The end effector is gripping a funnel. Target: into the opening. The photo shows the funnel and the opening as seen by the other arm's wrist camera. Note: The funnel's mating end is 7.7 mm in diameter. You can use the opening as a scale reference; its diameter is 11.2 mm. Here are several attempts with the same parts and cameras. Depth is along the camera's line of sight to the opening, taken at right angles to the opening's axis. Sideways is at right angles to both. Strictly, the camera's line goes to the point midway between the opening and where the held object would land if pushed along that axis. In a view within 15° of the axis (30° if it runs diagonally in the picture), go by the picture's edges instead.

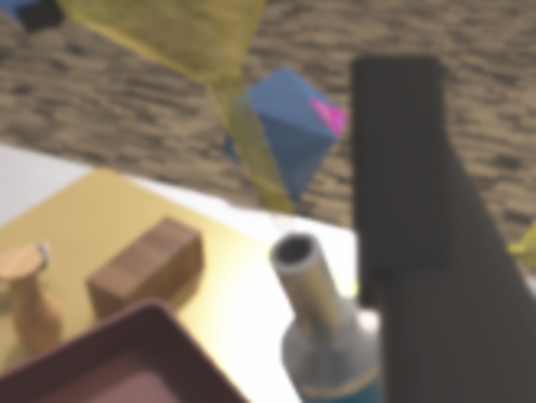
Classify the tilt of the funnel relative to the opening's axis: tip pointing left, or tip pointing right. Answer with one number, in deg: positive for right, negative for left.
0

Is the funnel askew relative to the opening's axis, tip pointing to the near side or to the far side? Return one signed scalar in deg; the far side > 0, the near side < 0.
0
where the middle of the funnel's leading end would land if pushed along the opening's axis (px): [297, 252]
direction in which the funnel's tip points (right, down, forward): [0.23, 0.72, 0.65]
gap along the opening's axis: 0.011 m

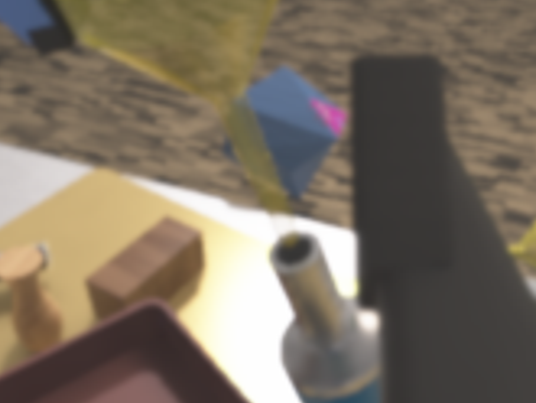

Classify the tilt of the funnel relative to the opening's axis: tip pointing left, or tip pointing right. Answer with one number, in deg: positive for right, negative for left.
0

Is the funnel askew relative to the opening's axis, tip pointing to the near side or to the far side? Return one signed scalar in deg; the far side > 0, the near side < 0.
0
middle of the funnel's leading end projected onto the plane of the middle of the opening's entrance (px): [294, 250]
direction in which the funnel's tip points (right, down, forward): [0.23, 0.72, 0.65]
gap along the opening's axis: 0.005 m

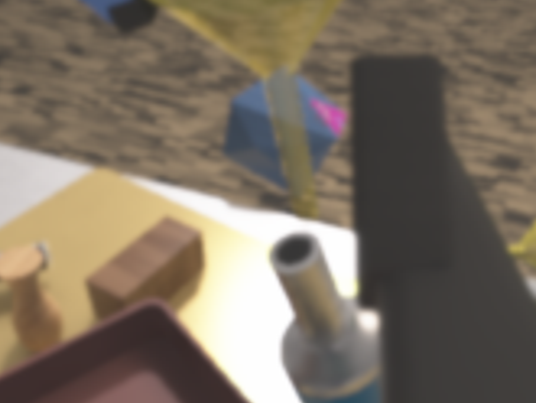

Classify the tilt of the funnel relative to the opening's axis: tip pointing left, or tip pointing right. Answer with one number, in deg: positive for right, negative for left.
-7

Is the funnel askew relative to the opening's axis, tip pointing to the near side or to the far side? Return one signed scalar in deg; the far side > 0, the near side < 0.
5
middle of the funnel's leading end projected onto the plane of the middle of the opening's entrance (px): [317, 243]
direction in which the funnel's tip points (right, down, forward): [0.09, 0.71, 0.69]
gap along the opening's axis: 0.011 m

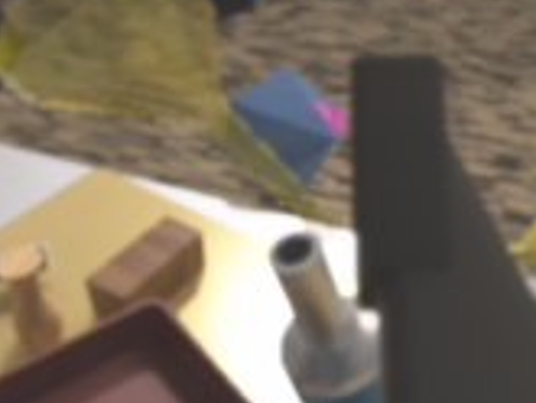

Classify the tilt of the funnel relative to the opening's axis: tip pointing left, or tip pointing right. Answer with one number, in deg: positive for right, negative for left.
19
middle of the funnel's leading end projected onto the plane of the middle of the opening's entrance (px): [340, 260]
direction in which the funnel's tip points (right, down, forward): [0.55, 0.61, 0.57]
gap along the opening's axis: 0.011 m

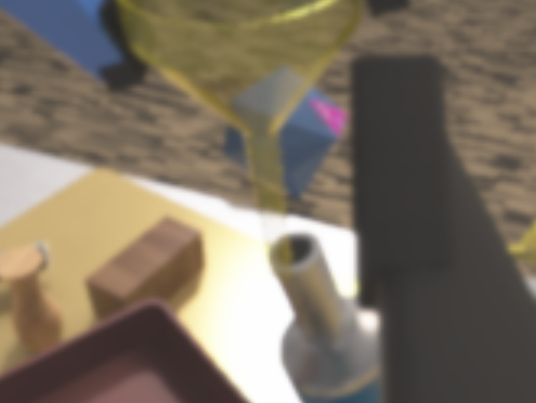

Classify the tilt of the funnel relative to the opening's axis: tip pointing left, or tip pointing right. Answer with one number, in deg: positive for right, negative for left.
-11
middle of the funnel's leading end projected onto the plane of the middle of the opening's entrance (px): [282, 276]
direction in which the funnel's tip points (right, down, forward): [0.03, 0.76, 0.65]
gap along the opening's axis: 0.001 m

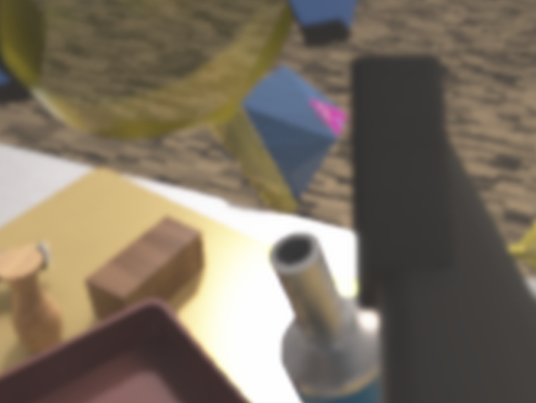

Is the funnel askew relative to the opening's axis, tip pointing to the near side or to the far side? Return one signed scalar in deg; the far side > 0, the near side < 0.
20
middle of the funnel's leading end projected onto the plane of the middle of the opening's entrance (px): [303, 253]
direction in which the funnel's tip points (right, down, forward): [0.19, 0.45, 0.87]
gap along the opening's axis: 0.018 m

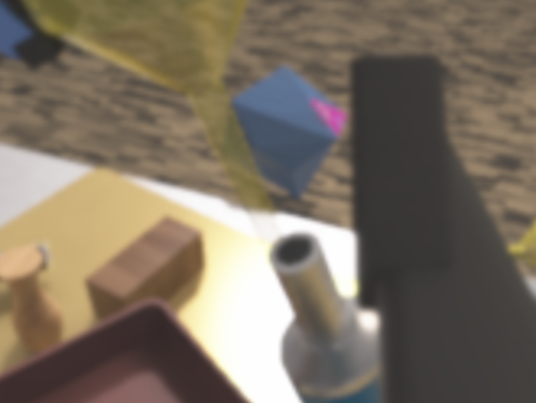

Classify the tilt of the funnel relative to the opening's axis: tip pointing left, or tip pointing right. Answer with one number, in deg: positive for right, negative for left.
0

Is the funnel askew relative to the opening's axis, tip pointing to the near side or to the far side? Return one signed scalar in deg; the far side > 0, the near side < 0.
0
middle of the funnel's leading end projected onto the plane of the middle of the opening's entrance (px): [285, 270]
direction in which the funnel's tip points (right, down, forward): [0.23, 0.72, 0.65]
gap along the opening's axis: 0.013 m

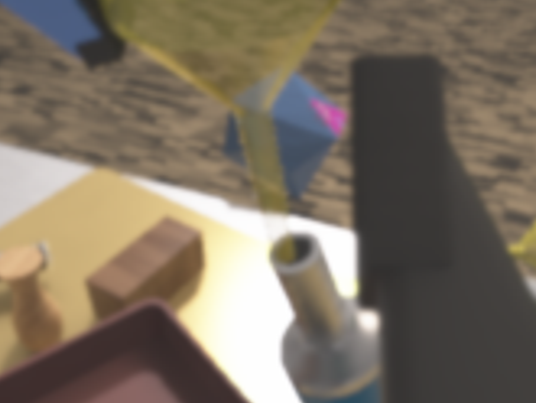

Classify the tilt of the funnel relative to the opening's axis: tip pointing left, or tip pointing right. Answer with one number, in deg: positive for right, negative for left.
-8
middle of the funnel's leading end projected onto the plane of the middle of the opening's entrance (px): [291, 275]
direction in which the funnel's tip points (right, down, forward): [0.08, 0.75, 0.66]
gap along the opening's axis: 0.008 m
